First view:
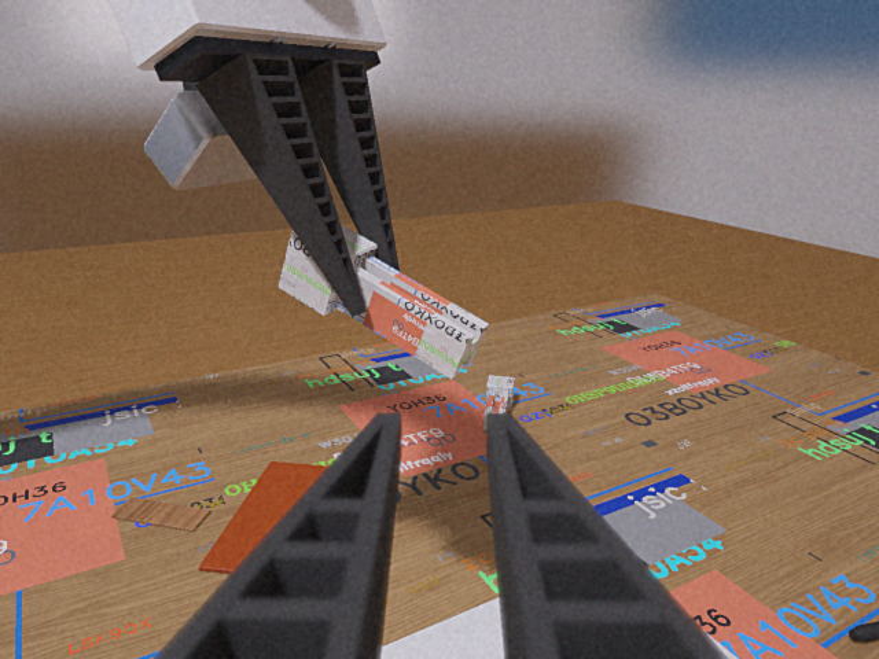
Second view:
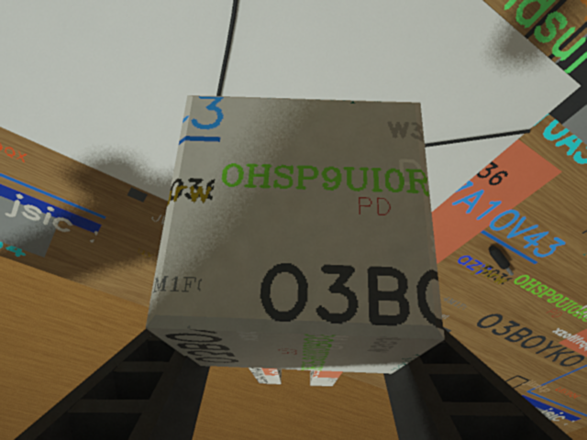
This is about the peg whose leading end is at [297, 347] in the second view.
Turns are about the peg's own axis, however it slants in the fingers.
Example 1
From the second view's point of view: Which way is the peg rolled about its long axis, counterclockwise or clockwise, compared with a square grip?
clockwise
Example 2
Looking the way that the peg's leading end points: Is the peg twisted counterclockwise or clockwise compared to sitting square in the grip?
clockwise
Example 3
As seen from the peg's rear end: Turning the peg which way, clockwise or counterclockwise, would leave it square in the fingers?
counterclockwise
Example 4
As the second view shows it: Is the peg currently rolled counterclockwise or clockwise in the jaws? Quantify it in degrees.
clockwise, 2°
